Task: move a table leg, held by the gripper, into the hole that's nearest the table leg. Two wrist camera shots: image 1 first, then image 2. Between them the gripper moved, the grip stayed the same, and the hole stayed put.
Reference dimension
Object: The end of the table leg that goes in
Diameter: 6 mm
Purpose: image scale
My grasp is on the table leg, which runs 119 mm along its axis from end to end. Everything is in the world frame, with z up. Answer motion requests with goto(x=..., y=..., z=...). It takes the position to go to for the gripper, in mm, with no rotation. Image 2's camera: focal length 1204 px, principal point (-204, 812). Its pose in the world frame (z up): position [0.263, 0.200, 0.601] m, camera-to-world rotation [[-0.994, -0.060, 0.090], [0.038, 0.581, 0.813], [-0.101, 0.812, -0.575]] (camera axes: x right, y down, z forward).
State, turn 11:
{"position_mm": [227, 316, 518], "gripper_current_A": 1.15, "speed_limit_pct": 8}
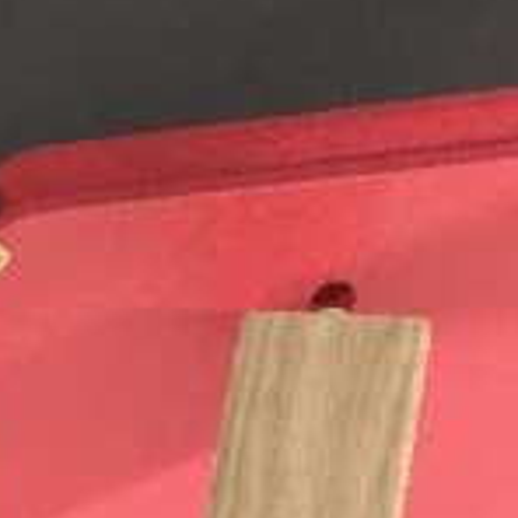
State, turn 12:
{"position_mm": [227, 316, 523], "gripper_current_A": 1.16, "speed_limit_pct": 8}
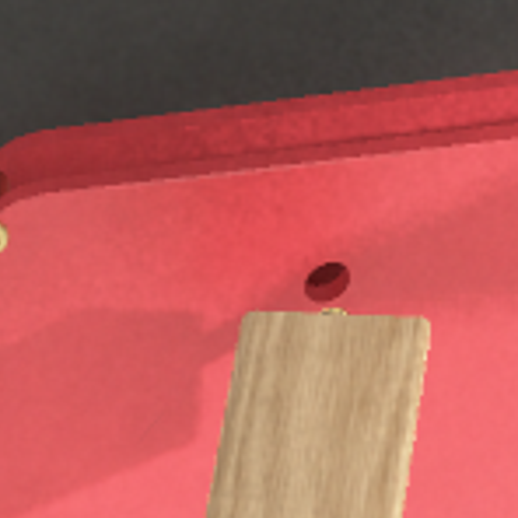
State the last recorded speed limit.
8%
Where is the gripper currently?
[227, 316, 523]
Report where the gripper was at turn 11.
[227, 316, 518]
